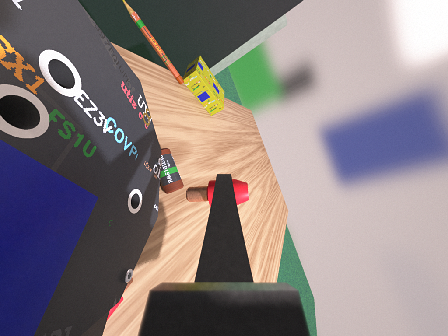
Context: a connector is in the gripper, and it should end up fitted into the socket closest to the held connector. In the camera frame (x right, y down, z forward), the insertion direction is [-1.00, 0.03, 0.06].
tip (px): (187, 194)
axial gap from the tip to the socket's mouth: 31.6 mm
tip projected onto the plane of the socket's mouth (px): (136, 195)
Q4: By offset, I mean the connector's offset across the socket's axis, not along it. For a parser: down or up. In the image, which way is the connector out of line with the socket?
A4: up
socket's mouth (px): (135, 201)
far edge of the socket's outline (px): (139, 200)
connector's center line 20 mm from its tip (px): (220, 192)
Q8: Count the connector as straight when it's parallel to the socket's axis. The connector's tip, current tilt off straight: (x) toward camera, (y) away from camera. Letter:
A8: y
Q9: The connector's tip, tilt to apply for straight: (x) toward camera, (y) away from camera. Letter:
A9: x
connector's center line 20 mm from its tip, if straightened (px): (221, 193)
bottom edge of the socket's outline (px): (134, 208)
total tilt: 3.9 degrees
